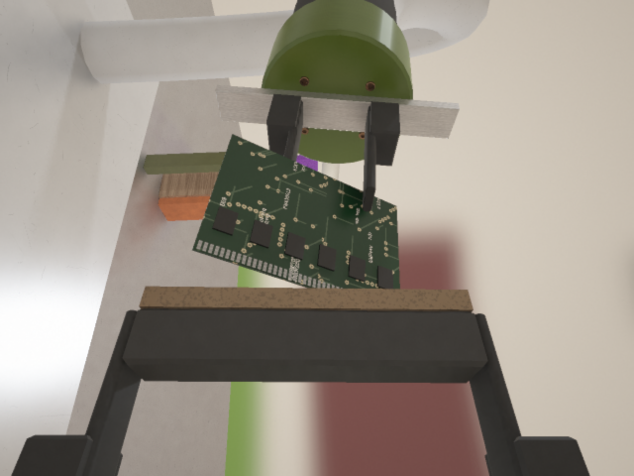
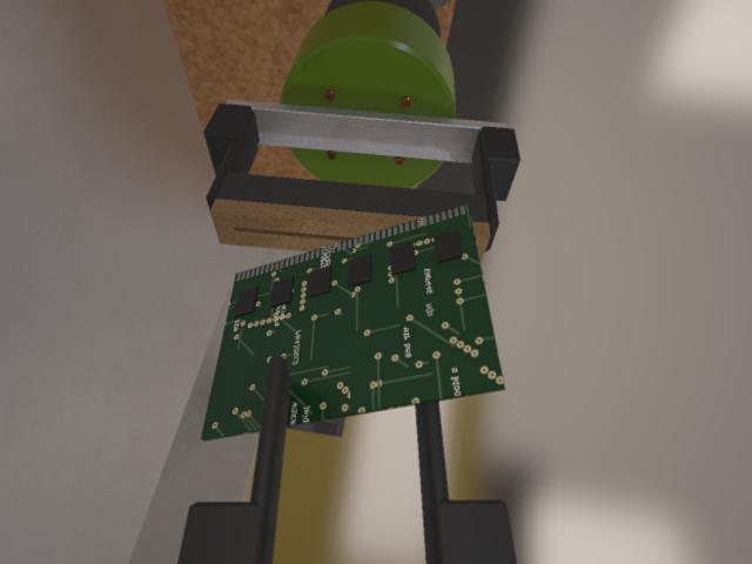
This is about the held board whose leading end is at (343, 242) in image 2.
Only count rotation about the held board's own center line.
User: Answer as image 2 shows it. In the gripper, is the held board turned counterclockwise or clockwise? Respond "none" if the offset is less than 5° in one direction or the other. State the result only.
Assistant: counterclockwise
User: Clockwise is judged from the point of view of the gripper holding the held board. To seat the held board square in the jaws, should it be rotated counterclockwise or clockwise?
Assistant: clockwise
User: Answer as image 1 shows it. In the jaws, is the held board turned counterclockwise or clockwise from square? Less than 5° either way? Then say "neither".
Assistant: clockwise
